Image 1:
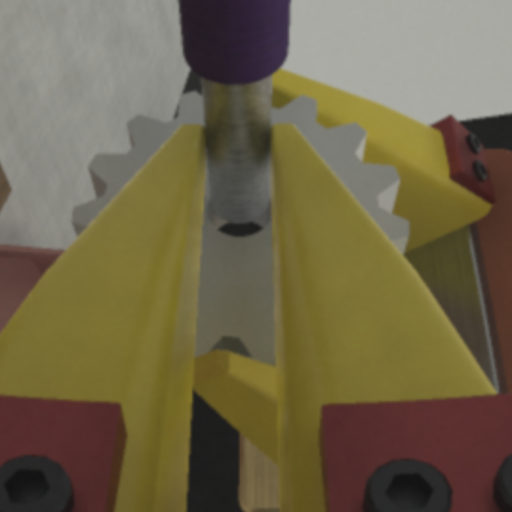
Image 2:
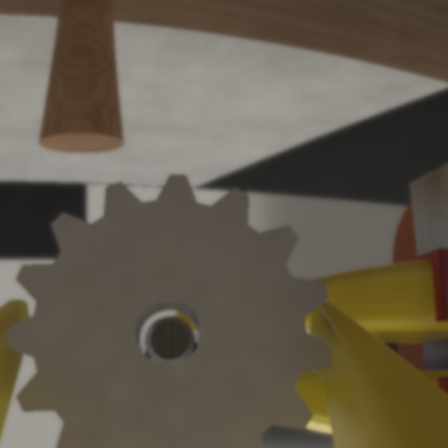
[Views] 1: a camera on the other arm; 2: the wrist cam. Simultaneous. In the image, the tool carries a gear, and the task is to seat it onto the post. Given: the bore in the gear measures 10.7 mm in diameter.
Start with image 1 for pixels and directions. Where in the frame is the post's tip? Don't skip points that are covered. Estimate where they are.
[239, 202]
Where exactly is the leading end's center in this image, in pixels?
[239, 208]
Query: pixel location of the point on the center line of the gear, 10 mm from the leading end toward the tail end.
[240, 242]
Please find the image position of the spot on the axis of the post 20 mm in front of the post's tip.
[241, 266]
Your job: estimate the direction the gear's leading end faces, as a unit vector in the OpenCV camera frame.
[0.01, -0.68, -0.74]
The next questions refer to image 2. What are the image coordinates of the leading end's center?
[169, 339]
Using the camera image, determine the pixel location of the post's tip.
[169, 340]
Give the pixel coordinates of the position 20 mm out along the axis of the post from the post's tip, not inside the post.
[167, 325]
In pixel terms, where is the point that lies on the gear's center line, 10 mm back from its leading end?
[168, 332]
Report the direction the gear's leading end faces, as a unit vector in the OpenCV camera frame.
[0.01, 0.19, 0.98]
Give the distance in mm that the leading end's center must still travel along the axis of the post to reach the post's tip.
2 mm
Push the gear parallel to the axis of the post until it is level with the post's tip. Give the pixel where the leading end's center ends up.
[169, 340]
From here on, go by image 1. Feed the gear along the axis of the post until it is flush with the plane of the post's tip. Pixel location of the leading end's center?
[239, 202]
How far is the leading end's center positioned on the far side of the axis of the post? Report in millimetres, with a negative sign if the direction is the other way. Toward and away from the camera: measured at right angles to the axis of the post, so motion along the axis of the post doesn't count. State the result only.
0
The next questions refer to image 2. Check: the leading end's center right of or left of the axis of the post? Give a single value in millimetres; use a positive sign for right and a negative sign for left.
0
